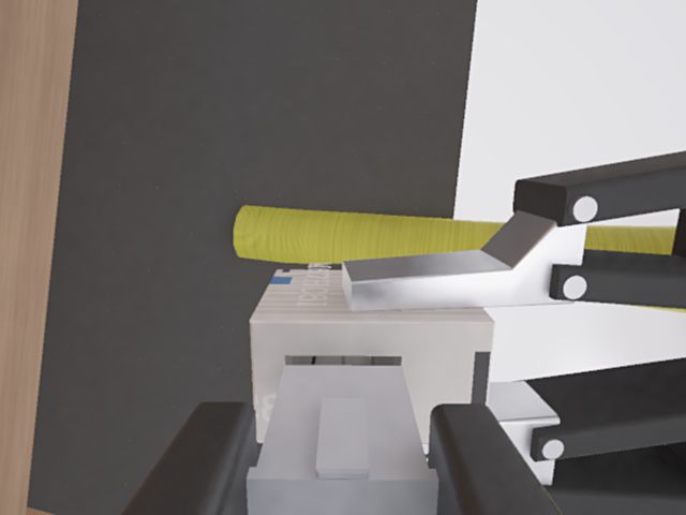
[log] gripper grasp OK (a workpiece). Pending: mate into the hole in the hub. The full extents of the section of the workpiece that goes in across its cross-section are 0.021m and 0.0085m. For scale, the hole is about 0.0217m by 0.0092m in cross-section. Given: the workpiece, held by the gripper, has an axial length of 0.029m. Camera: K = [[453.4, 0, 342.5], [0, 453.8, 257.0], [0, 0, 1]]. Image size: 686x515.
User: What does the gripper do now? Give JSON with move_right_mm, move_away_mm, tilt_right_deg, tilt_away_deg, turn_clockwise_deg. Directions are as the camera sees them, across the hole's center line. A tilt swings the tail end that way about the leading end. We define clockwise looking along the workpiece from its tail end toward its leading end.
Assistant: {"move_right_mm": 0.0, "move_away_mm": 0.0, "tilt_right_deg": 0, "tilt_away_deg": 0, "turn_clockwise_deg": 0}

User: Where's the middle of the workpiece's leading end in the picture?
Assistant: [343, 386]

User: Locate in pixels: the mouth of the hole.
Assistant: [343, 378]

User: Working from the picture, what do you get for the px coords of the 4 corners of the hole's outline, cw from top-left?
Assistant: [284, 355], [401, 356], [400, 400], [285, 400]

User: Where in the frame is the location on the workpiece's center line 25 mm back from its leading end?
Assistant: [342, 486]

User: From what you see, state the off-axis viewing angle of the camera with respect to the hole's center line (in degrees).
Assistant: 29°

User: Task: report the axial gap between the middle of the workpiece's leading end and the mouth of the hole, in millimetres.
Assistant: 3 mm

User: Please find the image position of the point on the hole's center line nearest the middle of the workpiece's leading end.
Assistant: [343, 386]

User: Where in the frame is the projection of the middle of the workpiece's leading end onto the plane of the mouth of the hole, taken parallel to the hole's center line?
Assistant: [343, 378]

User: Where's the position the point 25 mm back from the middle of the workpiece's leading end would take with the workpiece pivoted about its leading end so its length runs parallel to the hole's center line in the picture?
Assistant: [342, 486]
